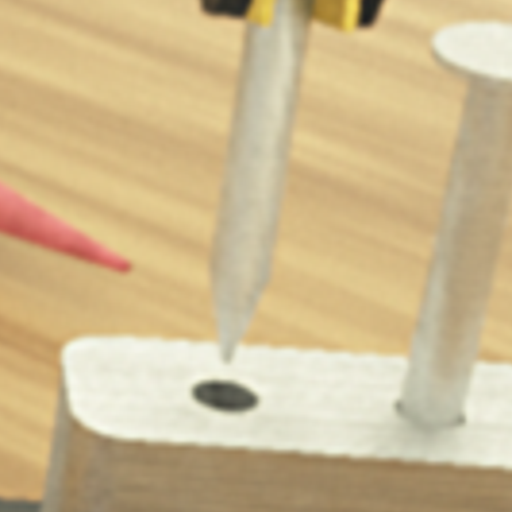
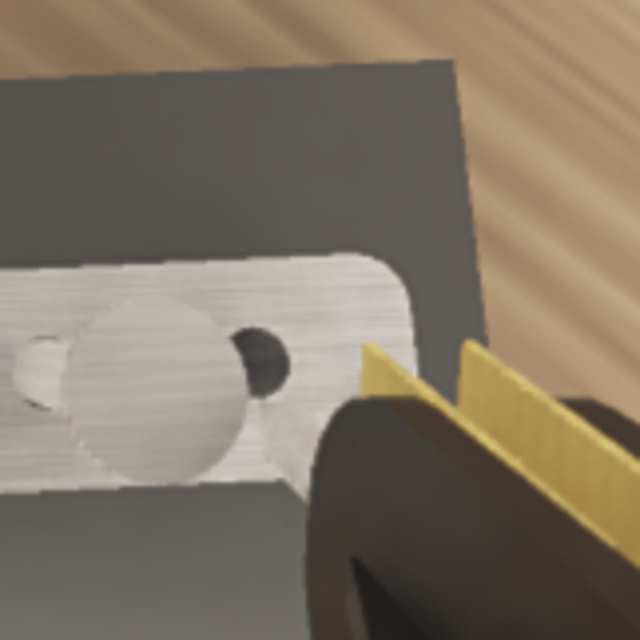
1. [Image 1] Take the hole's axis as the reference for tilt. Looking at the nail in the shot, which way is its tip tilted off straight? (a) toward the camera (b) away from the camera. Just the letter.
a
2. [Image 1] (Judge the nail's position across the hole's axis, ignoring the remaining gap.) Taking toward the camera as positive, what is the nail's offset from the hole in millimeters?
-3.2 mm
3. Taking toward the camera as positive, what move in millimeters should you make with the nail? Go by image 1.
3.2 mm
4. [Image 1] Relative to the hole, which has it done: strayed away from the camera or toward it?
away
